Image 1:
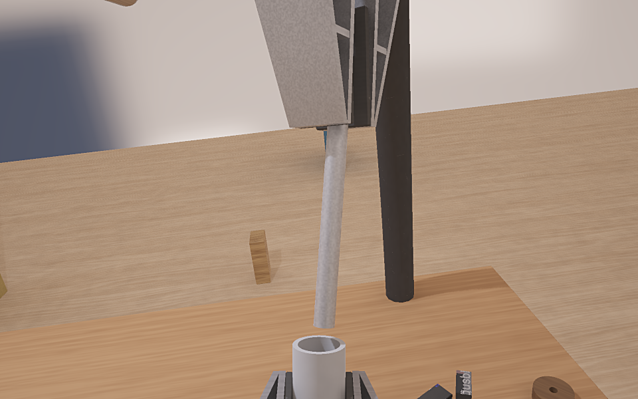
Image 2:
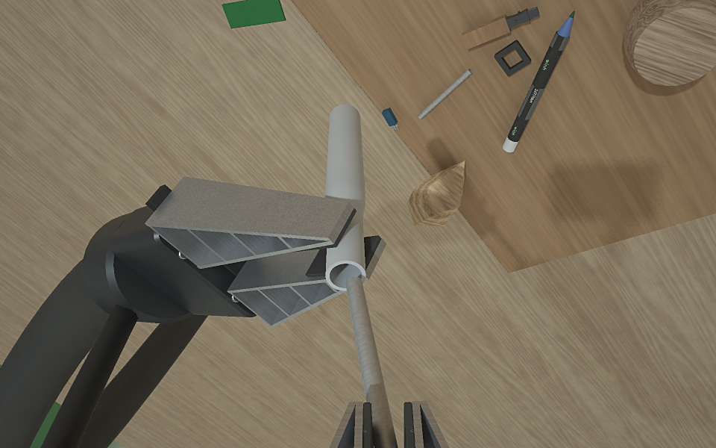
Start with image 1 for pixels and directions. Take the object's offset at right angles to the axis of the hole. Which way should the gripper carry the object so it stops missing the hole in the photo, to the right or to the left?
It should carry it to the left.

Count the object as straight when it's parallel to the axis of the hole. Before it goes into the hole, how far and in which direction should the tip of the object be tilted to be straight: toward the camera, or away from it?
5° away from the camera

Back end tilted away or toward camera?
away

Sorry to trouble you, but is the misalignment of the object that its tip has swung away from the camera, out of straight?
No

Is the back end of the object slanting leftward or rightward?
It slants rightward.

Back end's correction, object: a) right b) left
b

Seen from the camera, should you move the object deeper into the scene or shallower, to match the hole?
Shallower

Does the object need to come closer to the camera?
Yes.
